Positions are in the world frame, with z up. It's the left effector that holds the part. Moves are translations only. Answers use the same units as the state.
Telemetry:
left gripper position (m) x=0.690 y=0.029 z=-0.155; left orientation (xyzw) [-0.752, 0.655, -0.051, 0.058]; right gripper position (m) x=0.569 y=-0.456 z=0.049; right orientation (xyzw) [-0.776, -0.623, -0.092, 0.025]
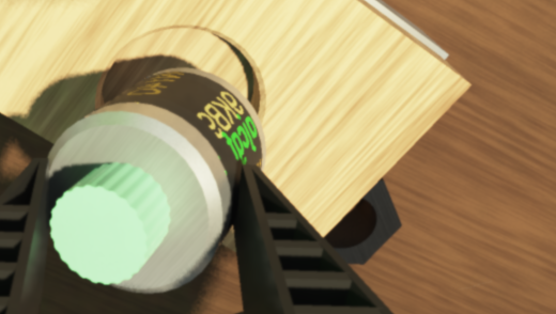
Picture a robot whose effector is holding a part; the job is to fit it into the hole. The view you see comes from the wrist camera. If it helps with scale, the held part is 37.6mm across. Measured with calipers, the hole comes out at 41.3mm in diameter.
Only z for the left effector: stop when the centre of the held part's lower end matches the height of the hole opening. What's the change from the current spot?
x=0.000 y=0.000 z=-0.014
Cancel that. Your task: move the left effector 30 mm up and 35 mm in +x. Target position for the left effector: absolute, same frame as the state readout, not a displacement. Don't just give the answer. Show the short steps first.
Now at x=0.690 y=0.029 z=-0.155
Move by x=0.035 y=0.000 z=0.030
x: 0.690 + 0.035 = 0.725
y: 0.029 + 0.000 = 0.029
z: -0.155 + 0.030 = -0.125
=> x=0.725 y=0.029 z=-0.125
